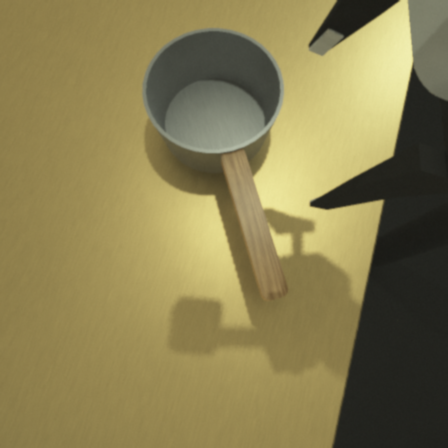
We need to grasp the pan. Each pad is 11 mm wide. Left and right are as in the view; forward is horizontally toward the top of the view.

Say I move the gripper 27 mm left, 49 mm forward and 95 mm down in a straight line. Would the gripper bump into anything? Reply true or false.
false
